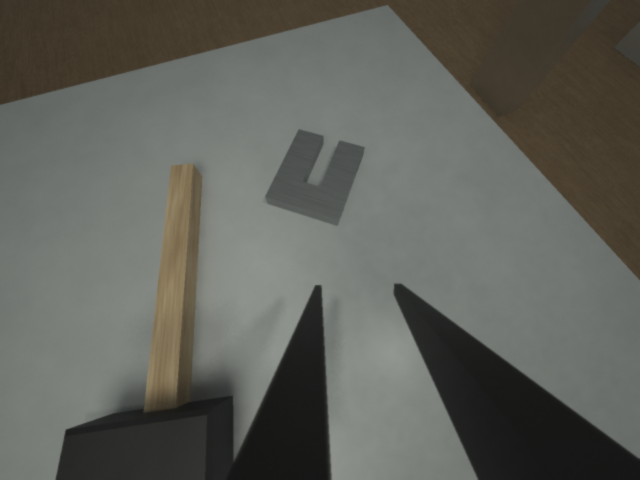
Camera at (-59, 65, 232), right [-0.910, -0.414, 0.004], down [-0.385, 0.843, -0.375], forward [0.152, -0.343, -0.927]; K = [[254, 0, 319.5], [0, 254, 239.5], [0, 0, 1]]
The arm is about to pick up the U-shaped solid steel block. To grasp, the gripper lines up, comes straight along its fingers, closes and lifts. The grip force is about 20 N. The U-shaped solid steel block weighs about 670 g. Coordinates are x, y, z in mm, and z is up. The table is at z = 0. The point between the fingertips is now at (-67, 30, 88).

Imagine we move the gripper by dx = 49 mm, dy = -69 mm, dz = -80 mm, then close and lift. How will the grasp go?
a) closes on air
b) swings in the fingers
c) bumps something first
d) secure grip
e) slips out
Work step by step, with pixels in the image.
Open fingertips: (304, 220) and (346, 219)
Their height above the table: 9 mm
Way in: clear.
The fingers overlap it by 6 mm from their tips.
They meet a corner or a slope.
That's too steep for friction to hold.
Answer: e
